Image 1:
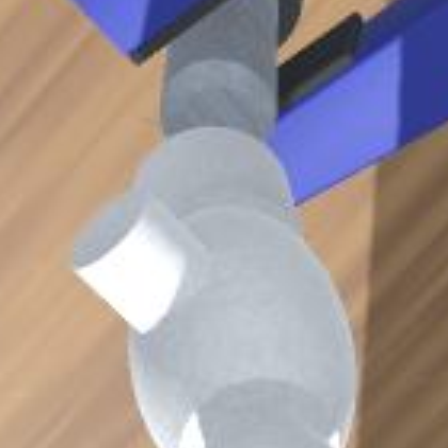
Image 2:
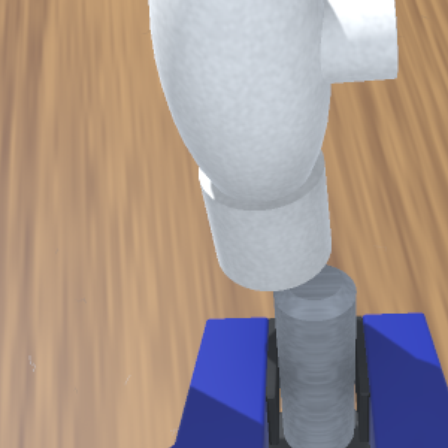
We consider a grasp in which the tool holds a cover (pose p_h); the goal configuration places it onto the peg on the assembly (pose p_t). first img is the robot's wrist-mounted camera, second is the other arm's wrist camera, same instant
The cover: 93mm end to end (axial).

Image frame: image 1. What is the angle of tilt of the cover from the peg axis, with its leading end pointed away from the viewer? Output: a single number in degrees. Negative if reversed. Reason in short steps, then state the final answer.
If it were straight, the cover would be seen about 26° from end-on
It's seen about 25° from end-on
Its back end leans 26 - 25 = 1° toward the viewer, so its leading end points away from the viewer
=> +1

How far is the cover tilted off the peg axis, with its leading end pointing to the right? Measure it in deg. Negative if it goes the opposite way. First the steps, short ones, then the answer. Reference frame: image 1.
Leading end at (210, 200)
30 mm back along its center line: (238, 342)
If it were straight, that would be at (199, 350)
The difference has a component of 38.3 px to the right
At about 11.22 px/mm, that's 38.3 / 11.22 = 3.4 mm
Its back end leans asin(3.4 / 30) = 7° that way, so its leading end points to the left
=> -7

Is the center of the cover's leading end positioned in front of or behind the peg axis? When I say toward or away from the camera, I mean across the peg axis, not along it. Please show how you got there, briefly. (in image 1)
Image 1: leading end at (210, 200), peg at (217, 123)
Image 2: leading end at (274, 249), peg at (314, 281)
Let g be the gap along the axis, d the offset away from image 1's camera, and s the offset to the right in image 1
s ≈ -0.1 mm
In image 1 it looks 7.7 mm out along the axis: 0.41 g + 0.91 d = 7.7
In image 2 it looks 4.7 mm out along the axis: 0.74 g + 0.48 d - 0.48 s = 4.7
Solving: g = 1.1 mm, d = 8.0 mm
=> behind
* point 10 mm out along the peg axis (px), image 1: (214, 166)
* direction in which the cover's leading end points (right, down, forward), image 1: [-0.13, -0.60, 0.79]
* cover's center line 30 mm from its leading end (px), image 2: (246, 70)
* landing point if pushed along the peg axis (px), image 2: (275, 255)
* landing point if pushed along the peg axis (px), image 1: (210, 196)

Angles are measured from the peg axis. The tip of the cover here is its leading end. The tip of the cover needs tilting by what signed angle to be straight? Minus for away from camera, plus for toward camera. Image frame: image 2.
+6°
